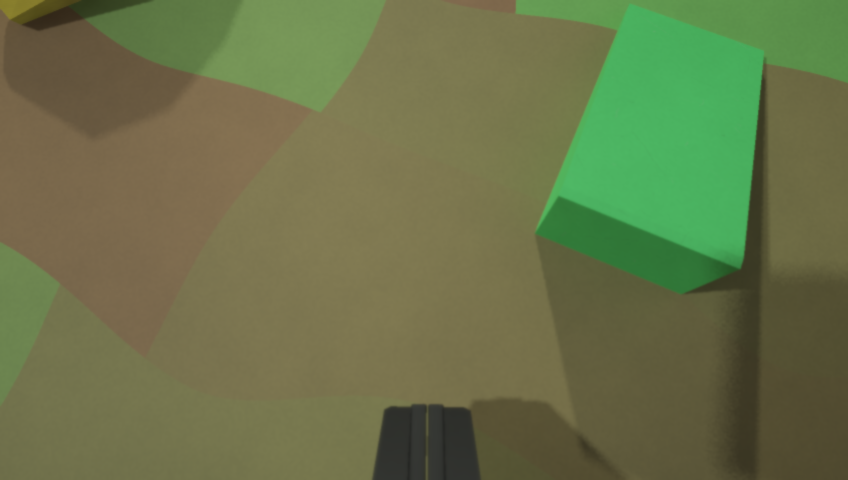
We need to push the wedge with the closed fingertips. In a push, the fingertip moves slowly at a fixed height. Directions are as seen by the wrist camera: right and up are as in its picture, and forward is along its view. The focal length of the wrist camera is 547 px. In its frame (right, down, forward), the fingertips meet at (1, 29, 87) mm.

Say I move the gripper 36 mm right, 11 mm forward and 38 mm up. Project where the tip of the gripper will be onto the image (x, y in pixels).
(627, 189)

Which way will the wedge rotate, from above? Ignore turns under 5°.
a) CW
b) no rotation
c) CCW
b
